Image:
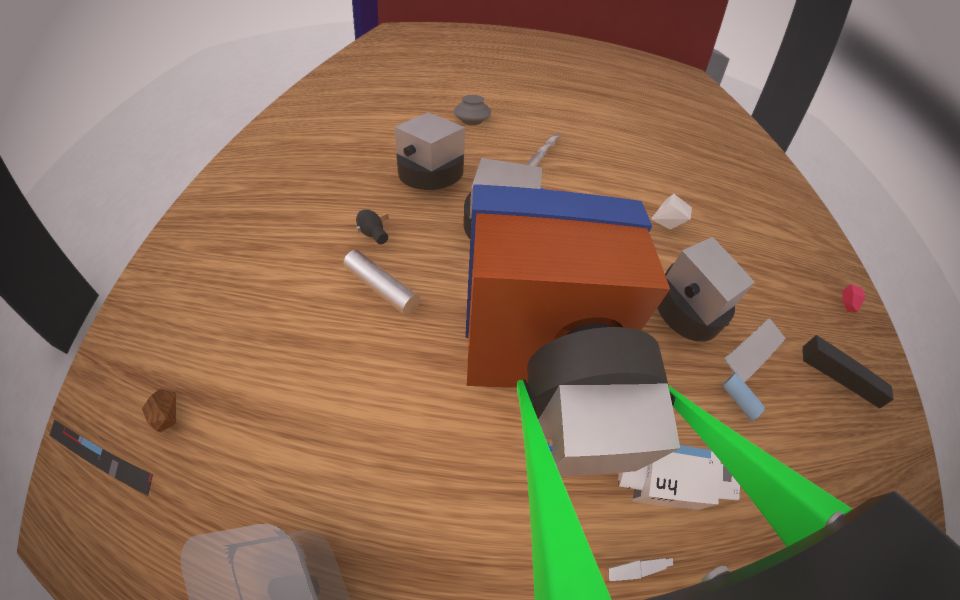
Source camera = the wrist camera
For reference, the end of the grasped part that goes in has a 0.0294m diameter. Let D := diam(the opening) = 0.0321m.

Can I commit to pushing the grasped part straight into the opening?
Yes. It's lined up and straight, so slide it straight in.

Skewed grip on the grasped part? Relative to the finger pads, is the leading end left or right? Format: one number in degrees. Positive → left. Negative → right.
-2

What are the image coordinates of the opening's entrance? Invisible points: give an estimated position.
(589, 337)

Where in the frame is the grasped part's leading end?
(590, 337)

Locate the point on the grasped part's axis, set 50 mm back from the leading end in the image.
(604, 447)

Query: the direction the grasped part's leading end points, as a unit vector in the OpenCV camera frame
[0.02, -0.80, 0.60]

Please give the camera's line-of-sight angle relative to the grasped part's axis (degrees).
60°

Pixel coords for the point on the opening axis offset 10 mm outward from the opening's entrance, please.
(592, 357)

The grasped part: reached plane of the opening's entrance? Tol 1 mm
Yes

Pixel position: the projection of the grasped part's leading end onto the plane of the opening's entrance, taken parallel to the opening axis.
(589, 336)

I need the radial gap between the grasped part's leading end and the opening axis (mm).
0.8 mm
